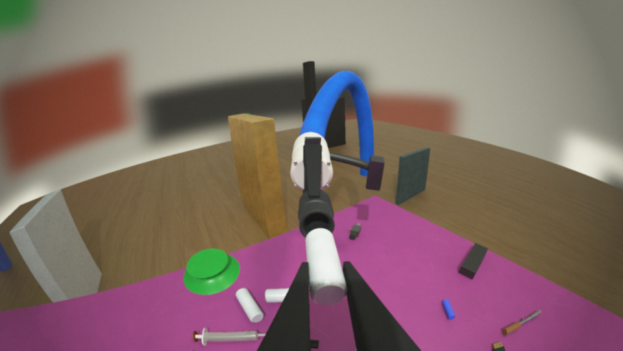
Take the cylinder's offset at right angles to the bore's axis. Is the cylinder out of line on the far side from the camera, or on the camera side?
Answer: On the camera side, 3.0 mm.
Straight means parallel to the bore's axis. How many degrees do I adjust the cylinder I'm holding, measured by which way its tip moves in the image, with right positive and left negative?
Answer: 2°
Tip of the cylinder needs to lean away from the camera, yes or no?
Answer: Yes
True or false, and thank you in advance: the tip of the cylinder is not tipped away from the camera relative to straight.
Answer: True
